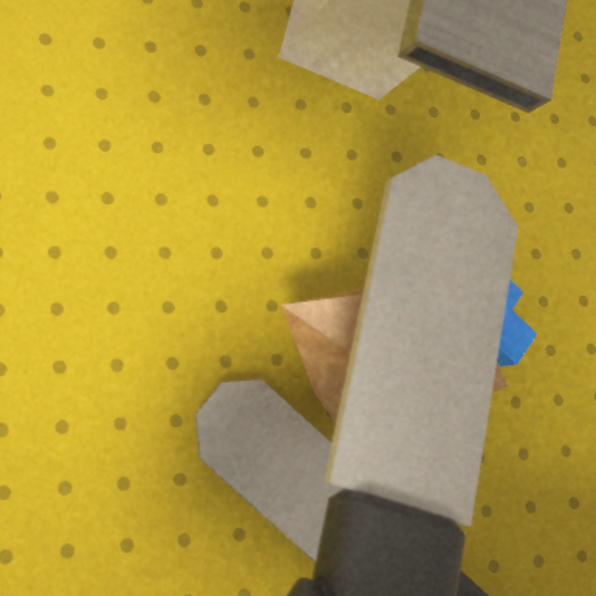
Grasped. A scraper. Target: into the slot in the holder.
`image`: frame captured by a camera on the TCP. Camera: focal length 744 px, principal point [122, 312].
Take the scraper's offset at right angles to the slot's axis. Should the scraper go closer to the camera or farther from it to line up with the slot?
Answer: Farther
